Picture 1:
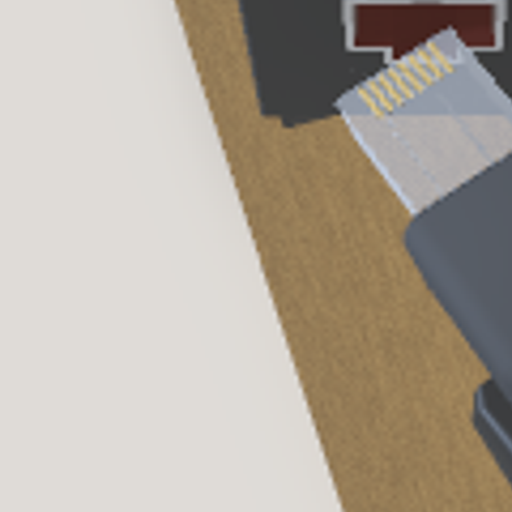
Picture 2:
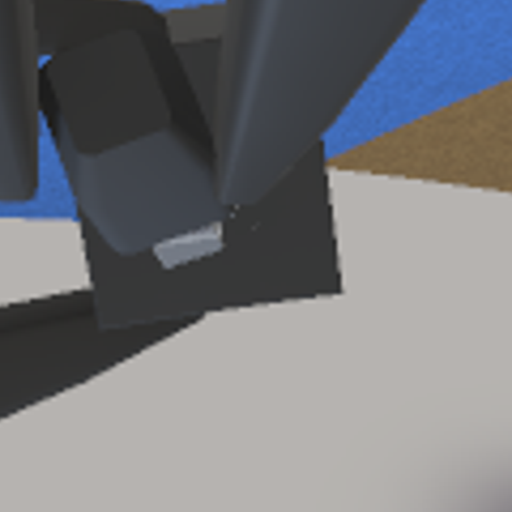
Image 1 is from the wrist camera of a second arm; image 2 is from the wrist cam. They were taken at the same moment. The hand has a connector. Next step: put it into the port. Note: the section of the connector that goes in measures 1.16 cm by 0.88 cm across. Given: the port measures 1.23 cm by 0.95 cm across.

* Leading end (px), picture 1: [400, 81]
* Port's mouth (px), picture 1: [424, 24]
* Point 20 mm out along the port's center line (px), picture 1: [424, 229]
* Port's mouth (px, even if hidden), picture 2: [173, 185]
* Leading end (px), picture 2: [177, 213]
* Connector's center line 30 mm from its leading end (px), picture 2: [121, 115]
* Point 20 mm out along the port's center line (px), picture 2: [180, 222]
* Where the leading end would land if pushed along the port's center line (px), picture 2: [175, 202]
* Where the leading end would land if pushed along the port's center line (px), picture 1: [400, 24]

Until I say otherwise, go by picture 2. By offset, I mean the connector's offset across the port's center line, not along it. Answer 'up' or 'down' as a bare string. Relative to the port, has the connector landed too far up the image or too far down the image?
down

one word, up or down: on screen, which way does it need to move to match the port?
up

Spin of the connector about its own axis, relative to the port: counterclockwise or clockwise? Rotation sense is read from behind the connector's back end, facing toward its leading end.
Counterclockwise

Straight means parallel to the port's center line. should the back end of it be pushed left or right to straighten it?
right

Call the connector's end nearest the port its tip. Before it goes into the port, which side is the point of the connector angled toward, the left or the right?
It's angled toward the right.

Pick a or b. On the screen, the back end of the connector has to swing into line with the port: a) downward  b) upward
a

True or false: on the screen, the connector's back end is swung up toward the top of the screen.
True
